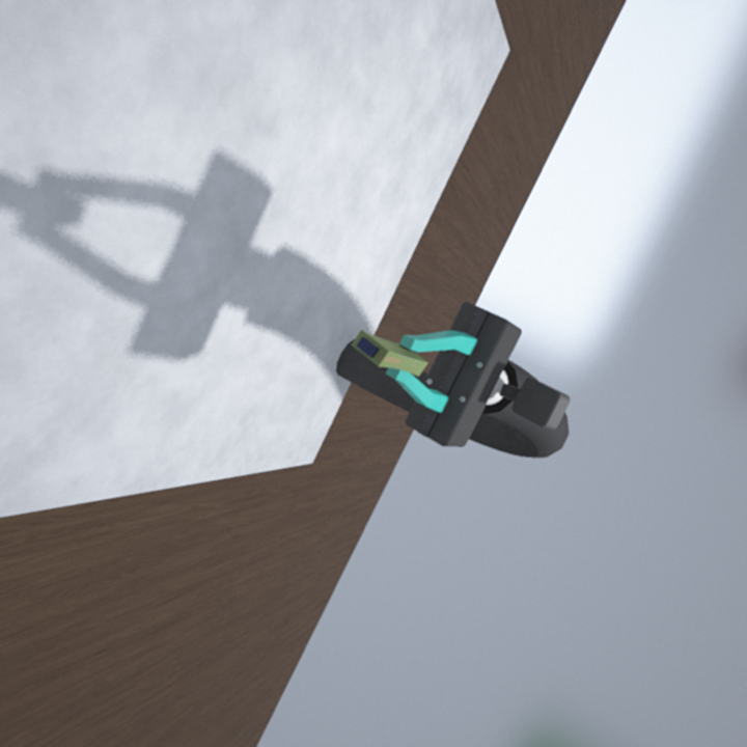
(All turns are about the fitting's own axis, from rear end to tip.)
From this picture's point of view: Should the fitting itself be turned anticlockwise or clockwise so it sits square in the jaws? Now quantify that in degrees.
9° anticlockwise
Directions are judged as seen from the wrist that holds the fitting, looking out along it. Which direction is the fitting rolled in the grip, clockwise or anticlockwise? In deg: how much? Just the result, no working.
9° anticlockwise
